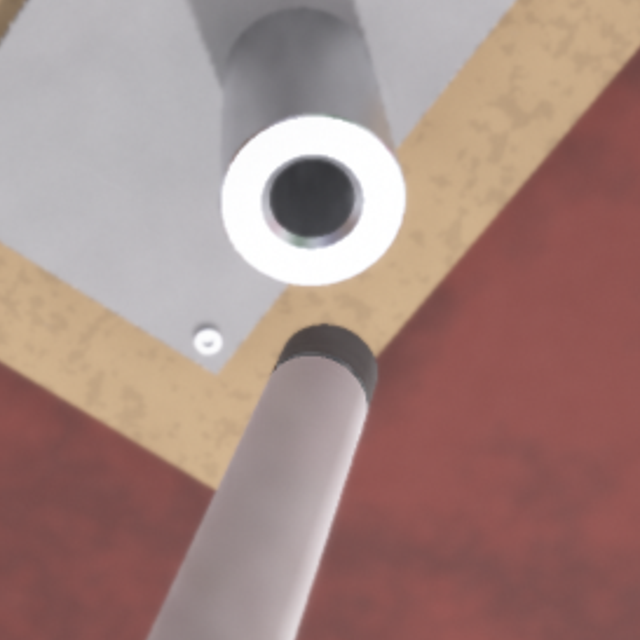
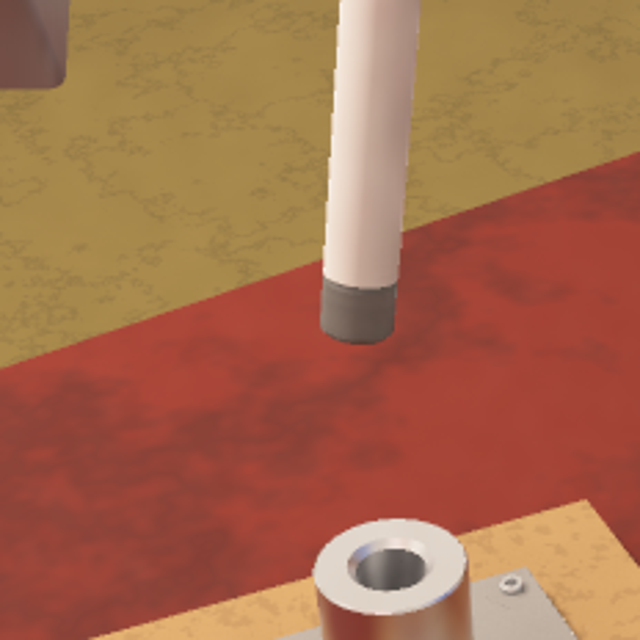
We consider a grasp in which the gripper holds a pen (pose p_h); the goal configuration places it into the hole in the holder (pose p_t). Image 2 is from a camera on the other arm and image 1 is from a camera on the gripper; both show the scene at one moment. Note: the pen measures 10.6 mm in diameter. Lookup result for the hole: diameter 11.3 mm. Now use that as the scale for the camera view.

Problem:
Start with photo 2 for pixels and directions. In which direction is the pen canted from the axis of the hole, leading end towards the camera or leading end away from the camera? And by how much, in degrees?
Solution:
towards, 9 degrees
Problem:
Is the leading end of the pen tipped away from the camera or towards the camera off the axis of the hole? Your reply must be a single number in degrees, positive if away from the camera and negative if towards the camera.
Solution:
-9
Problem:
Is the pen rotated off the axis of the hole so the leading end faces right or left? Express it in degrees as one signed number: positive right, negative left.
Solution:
-10
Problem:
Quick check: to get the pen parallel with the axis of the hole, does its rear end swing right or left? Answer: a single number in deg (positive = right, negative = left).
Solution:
-10
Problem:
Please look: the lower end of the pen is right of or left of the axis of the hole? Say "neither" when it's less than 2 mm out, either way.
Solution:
neither
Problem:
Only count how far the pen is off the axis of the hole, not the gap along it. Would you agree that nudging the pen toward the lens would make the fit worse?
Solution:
No
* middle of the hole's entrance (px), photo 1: [312, 202]
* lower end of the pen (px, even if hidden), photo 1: [329, 365]
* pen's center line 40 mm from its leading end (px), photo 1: [247, 573]
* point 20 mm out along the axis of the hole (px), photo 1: [319, 266]
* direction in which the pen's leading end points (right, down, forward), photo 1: [0.27, -0.37, 0.89]
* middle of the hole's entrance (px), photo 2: [390, 563]
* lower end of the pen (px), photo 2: [356, 333]
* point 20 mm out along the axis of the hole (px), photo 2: [379, 458]
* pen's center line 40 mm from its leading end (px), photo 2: [377, 49]
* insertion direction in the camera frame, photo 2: [0.04, 0.74, 0.68]
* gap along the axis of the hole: 41.0 mm
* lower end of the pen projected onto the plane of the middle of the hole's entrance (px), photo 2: [381, 560]
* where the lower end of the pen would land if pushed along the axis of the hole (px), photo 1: [312, 215]
